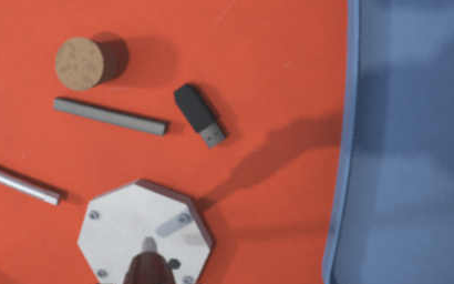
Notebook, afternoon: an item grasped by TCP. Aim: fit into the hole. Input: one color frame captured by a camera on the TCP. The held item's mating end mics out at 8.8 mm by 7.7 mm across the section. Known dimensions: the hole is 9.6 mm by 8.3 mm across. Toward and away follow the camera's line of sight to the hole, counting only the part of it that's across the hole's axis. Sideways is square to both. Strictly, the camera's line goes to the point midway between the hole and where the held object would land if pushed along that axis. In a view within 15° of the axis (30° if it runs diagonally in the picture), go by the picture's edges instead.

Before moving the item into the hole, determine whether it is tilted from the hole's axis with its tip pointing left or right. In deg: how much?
left, 6°
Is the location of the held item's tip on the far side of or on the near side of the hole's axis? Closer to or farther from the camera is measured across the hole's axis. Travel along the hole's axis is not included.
near side
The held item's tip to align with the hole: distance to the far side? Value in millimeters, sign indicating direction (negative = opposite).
14.9
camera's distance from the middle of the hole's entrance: 26.4 cm
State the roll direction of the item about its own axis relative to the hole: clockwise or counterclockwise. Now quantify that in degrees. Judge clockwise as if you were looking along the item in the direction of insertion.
clockwise, 2°
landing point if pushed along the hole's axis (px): (155, 233)
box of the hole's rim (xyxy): [167, 258, 181, 269]
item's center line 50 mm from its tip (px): (149, 256)
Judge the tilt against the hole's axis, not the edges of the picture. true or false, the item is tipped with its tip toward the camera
false
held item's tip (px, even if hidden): (149, 242)
